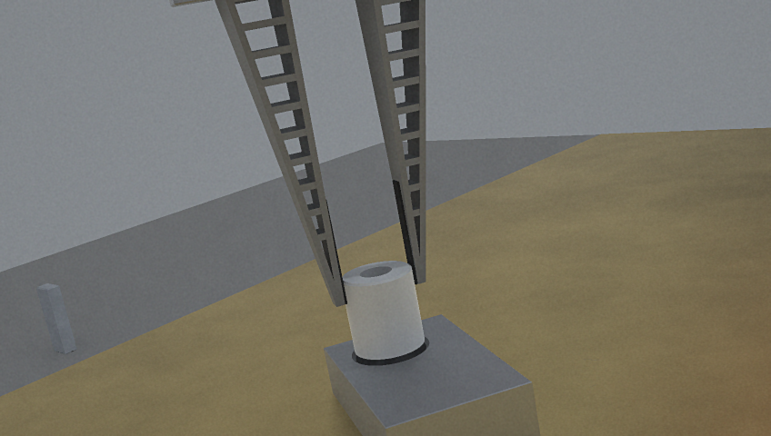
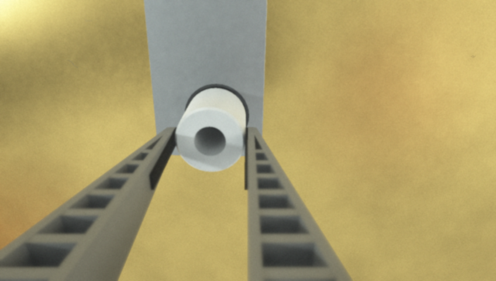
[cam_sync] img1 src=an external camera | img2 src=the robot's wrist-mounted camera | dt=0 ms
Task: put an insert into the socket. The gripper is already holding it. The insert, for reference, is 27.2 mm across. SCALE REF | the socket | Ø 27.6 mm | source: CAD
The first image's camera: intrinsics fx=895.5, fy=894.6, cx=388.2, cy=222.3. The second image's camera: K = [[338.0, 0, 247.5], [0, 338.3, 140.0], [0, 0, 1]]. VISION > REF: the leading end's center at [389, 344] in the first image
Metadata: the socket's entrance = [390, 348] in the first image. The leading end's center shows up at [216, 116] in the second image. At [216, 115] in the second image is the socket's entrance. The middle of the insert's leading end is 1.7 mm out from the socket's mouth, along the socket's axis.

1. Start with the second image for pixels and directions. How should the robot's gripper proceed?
It's lined up and straight, so push it straight in.
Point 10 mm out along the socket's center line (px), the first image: [385, 324]
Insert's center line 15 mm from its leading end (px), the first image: [382, 308]
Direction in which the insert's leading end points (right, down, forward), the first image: [0.18, 0.96, 0.23]
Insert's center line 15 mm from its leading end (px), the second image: [213, 128]
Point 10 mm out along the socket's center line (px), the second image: [215, 122]
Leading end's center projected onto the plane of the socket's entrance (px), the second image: [216, 115]
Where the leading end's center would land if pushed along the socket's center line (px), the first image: [390, 348]
